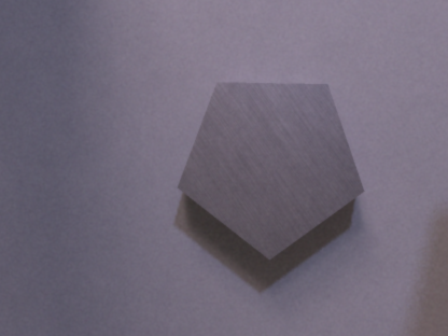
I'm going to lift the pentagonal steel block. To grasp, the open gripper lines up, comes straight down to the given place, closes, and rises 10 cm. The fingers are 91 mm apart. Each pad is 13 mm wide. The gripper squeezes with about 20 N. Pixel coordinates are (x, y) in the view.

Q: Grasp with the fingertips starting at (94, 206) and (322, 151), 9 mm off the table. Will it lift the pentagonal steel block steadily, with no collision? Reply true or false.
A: false
